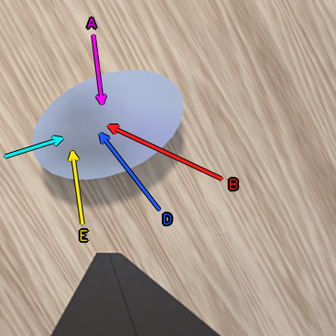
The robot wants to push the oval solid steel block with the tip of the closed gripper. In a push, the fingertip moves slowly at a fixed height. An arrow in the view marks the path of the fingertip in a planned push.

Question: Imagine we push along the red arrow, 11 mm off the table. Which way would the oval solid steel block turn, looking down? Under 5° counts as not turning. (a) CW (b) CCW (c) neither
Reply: c
